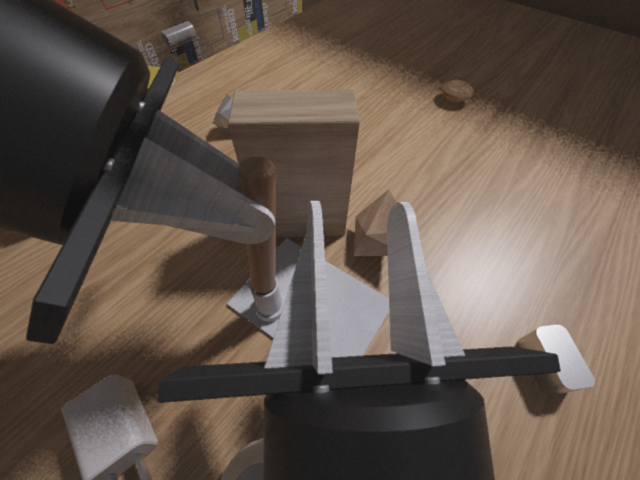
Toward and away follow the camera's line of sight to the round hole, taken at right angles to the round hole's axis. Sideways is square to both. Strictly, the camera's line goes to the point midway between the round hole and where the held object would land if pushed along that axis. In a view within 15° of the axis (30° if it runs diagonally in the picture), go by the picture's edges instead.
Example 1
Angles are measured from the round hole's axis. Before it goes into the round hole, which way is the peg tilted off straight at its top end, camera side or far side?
Far side
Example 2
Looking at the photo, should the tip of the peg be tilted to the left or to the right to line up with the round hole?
To the right.
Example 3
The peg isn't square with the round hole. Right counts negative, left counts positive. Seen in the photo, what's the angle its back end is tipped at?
-7.5°
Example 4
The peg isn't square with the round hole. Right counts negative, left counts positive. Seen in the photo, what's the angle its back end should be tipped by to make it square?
7.5°
